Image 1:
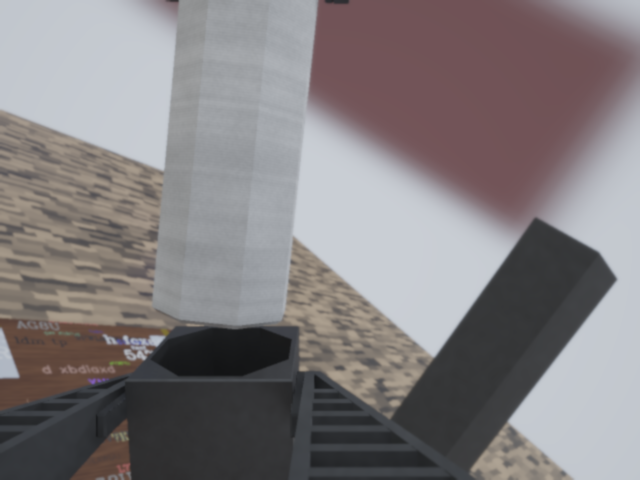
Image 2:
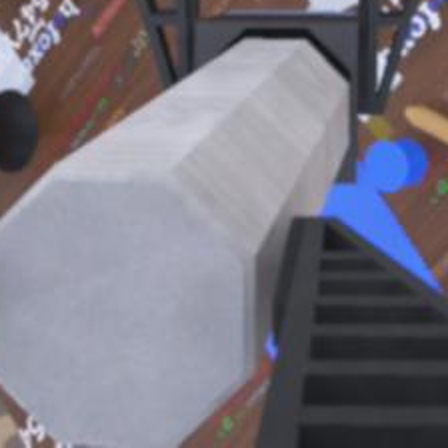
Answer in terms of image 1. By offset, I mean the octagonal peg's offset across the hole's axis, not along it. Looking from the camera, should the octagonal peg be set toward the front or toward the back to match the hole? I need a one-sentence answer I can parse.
It should be set toward the front.
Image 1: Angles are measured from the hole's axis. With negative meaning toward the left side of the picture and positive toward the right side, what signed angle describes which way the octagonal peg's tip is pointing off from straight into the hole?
-7.1°
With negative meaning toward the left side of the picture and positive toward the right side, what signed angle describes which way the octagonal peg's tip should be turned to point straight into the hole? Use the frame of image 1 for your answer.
+7.1°
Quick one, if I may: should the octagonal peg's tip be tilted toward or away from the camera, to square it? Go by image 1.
Away
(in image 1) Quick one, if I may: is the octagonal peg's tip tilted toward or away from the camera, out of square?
Toward
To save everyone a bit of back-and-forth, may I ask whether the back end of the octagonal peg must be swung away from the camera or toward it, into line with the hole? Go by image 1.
Toward
